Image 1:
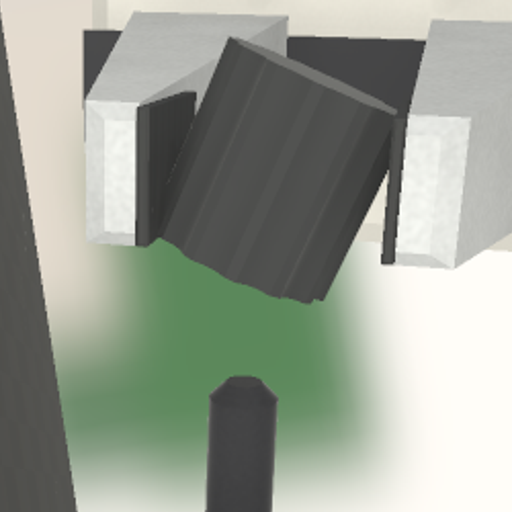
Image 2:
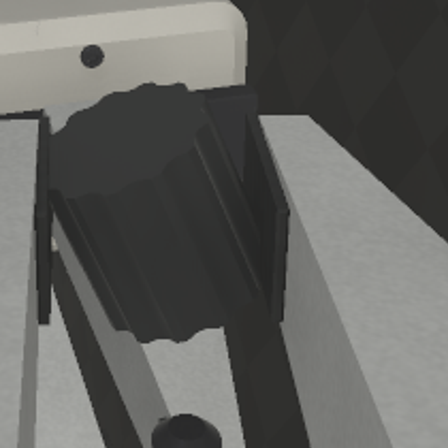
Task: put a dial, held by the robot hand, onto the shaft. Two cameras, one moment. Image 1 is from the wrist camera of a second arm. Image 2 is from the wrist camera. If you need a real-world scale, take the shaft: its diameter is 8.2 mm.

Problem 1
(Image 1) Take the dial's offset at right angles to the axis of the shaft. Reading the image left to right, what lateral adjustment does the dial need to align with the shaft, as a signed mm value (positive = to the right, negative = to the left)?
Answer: +1 mm
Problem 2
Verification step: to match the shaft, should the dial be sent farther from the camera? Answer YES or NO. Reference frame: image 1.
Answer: YES
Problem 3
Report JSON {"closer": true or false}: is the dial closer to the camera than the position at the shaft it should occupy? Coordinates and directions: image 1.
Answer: {"closer": true}
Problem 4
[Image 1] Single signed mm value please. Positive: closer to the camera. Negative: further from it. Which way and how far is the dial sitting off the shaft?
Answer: 6
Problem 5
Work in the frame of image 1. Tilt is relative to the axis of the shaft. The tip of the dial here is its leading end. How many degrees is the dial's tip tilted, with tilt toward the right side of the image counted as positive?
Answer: -22°
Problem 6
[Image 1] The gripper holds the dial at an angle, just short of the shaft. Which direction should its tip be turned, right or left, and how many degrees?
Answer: Right, 22 degrees
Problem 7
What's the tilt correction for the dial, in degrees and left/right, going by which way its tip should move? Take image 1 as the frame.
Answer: 22° right
